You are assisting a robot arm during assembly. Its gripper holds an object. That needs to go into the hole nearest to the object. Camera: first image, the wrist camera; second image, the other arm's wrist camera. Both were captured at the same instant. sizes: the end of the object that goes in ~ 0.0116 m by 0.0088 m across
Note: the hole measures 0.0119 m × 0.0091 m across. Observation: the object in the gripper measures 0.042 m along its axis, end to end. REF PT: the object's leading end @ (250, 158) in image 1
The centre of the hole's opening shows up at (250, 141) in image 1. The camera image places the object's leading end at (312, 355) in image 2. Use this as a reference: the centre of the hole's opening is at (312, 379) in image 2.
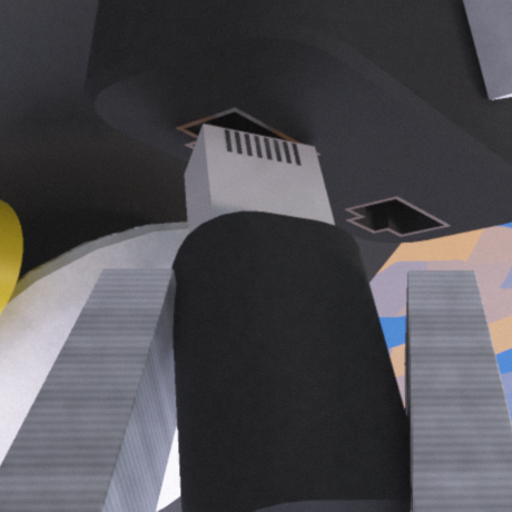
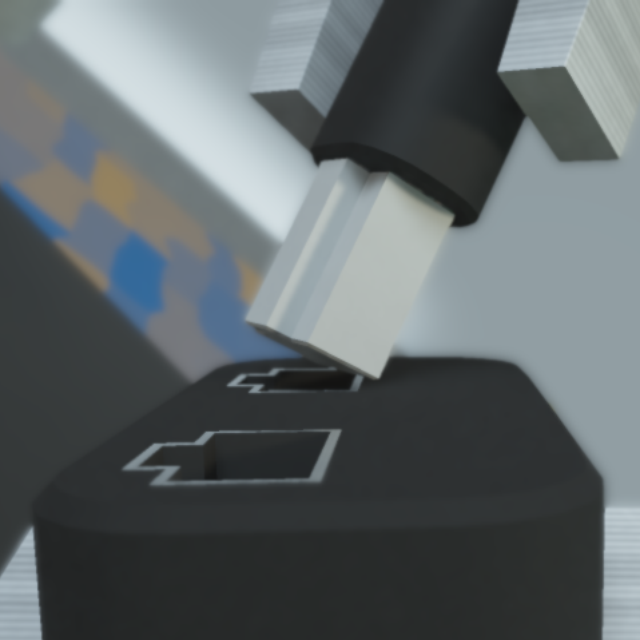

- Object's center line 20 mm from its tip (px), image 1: (274, 306)
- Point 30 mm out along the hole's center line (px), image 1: (228, 445)
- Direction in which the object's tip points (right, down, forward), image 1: [-0.26, -0.64, 0.72]
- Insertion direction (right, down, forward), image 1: [-0.02, -0.92, 0.38]
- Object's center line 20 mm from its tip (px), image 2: (415, 140)
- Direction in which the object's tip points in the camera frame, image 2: [-0.40, 0.91, -0.13]
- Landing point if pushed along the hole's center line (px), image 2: (313, 379)
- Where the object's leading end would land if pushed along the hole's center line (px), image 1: (251, 141)

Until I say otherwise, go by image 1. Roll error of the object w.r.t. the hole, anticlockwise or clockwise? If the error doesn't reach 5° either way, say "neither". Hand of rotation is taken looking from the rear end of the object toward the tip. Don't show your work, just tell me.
Anticlockwise

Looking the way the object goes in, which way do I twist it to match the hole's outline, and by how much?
Clockwise, 29°

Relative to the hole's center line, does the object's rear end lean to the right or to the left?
Right

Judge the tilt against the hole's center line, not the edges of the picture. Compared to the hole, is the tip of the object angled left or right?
Left.

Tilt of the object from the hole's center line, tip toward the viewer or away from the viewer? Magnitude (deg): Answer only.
Away, 28°

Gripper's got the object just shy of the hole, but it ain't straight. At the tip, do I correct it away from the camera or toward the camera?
Toward
